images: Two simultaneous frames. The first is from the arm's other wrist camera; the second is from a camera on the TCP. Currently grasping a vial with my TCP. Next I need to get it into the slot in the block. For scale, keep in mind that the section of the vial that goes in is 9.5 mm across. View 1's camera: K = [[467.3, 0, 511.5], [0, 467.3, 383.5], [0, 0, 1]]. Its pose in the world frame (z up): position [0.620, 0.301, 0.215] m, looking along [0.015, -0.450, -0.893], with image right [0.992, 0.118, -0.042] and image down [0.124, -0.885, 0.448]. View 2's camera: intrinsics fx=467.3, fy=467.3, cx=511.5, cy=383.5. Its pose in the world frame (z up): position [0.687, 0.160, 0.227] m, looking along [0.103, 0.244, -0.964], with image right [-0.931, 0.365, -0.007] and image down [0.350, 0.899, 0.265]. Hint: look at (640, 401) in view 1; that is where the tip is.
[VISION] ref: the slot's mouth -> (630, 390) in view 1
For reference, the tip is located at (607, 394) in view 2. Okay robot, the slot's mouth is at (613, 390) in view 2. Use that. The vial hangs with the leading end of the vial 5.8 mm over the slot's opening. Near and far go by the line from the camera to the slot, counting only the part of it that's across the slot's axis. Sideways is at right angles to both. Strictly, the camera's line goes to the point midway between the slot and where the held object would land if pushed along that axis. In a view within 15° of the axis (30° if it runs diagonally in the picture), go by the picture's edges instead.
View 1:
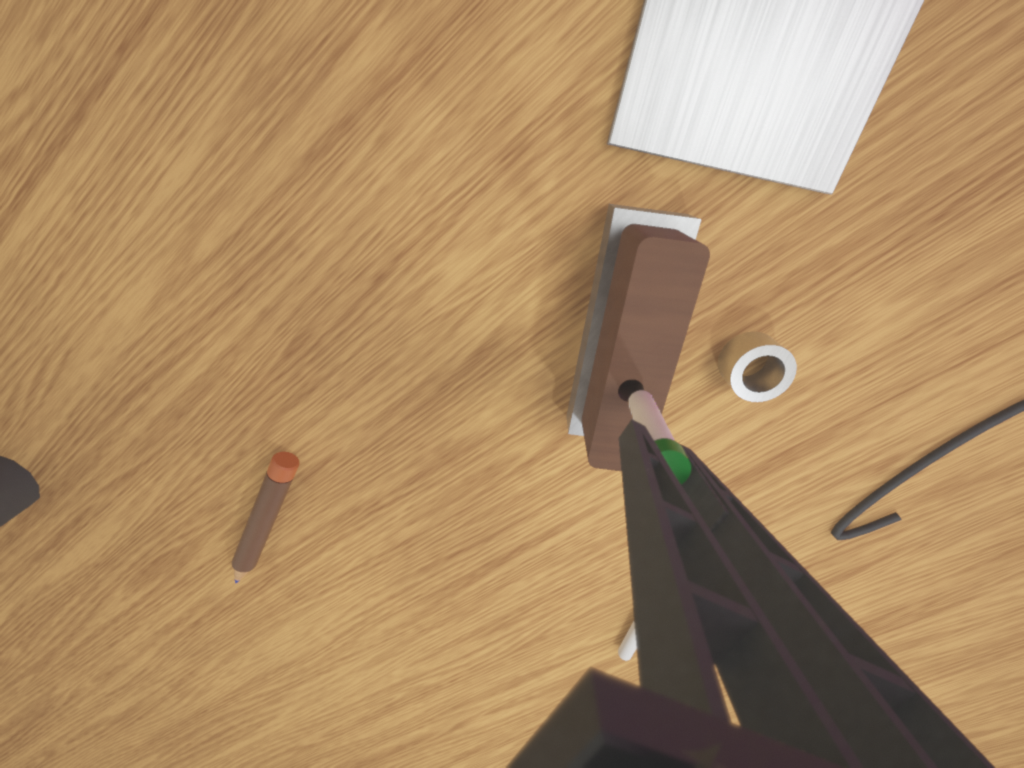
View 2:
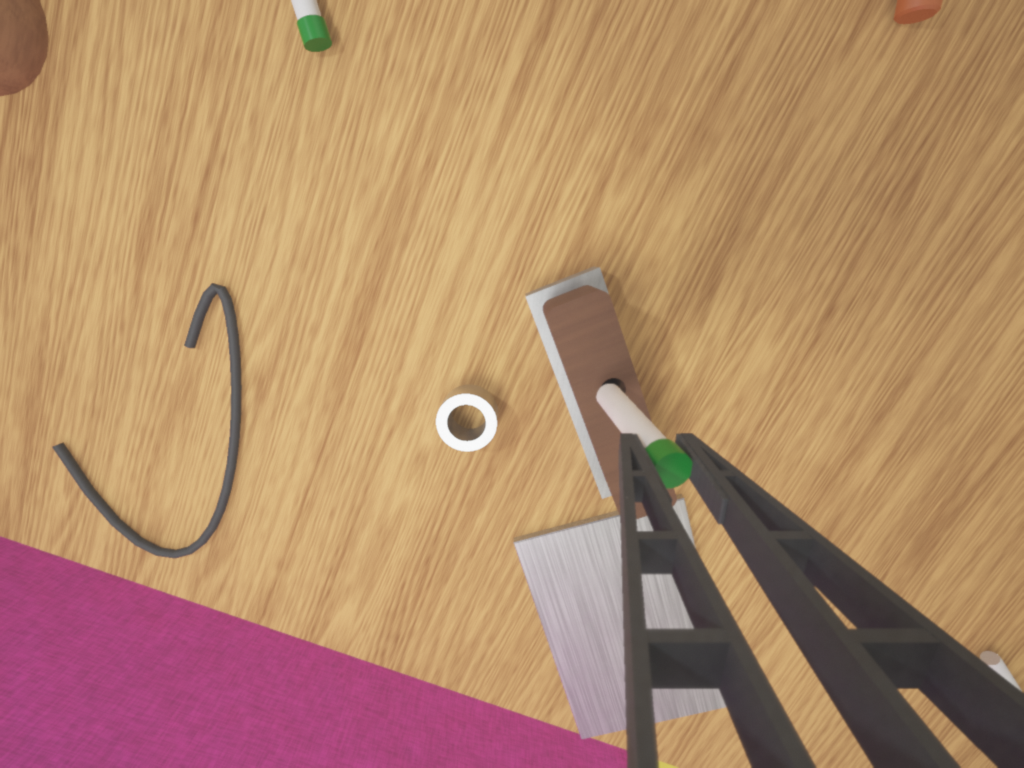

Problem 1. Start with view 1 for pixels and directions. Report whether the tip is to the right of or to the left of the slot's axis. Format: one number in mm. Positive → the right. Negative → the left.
+1.9

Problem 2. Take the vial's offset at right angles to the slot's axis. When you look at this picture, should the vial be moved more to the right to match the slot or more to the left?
left

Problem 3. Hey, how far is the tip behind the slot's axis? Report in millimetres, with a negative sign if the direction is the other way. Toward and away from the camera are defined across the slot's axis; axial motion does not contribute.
+2.6

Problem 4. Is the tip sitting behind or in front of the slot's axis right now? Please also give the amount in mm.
2.6 mm behind

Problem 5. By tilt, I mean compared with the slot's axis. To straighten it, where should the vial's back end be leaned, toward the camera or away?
It should be leaned away from the camera.

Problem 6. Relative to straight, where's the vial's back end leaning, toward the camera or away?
It's leaning toward the camera.

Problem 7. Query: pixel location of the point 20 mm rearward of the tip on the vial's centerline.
(648, 420)

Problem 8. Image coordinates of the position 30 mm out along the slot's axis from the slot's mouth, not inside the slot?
(647, 431)

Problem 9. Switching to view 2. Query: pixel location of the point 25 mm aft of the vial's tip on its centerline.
(632, 422)

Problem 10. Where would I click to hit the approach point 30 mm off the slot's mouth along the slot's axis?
(631, 415)

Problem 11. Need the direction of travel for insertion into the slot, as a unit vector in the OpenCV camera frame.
[0.01, -0.26, 0.96]

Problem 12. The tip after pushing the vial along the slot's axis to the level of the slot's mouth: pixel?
(605, 390)

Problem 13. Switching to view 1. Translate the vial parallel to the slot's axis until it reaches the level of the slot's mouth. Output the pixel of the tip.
(637, 394)
